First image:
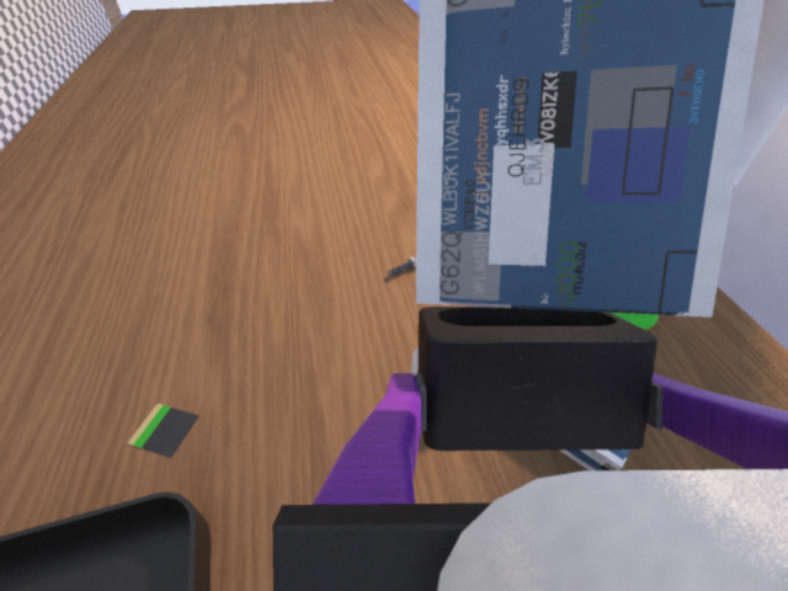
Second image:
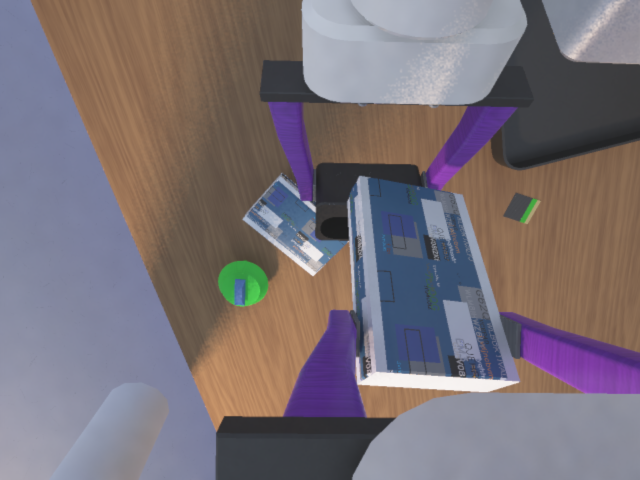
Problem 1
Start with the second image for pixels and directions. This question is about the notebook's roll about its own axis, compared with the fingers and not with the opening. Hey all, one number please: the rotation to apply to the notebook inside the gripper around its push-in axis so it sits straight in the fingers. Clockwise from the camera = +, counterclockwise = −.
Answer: -13°
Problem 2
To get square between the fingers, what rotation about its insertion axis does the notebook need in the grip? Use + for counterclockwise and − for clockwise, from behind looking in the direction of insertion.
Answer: 13°
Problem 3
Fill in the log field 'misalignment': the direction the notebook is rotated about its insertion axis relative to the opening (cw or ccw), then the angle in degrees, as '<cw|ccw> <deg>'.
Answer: cw 13
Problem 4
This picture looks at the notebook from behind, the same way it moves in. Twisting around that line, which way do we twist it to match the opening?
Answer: Counterclockwise.
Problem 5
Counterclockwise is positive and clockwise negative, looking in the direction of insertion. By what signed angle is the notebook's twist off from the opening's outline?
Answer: -13°
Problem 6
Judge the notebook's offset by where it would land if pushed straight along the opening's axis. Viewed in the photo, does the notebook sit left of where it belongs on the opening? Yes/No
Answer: No
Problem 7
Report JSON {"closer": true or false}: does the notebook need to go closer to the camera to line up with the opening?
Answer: {"closer": false}
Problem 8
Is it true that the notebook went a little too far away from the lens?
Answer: No
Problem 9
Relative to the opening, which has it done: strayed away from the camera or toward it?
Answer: toward
